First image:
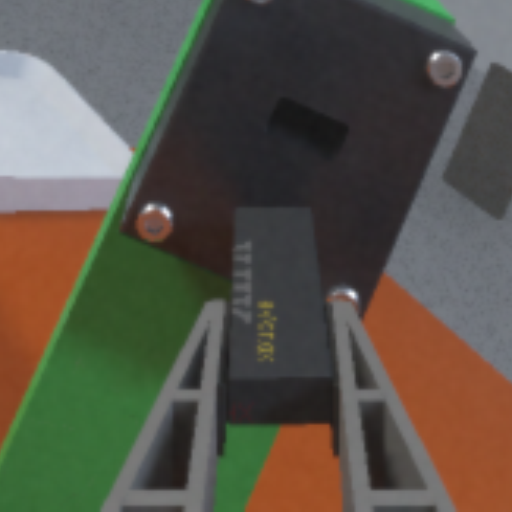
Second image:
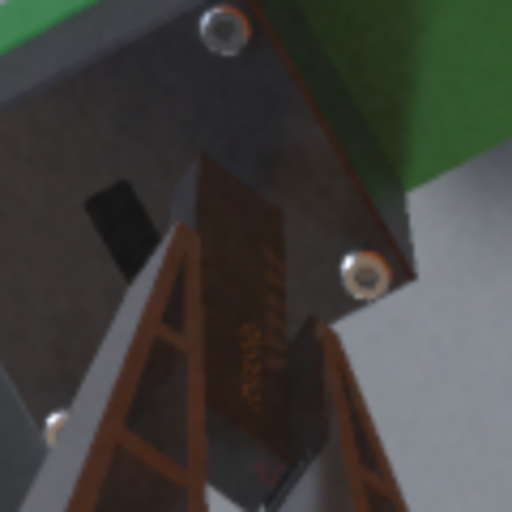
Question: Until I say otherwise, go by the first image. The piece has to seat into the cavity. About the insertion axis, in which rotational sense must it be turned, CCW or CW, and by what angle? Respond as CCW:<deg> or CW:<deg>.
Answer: CW:24.4
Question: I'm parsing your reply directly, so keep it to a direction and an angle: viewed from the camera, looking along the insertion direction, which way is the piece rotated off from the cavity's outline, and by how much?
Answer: counterclockwise 24.4°
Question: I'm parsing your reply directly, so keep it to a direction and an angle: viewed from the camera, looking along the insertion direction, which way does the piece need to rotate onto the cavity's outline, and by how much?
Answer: clockwise 24.4°
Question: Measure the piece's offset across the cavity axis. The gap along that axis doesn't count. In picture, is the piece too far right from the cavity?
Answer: No
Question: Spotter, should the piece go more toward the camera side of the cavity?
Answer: Yes
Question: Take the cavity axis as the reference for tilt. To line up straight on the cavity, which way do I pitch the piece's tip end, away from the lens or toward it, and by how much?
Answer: Away from the lens, 2.6°
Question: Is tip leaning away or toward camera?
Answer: toward
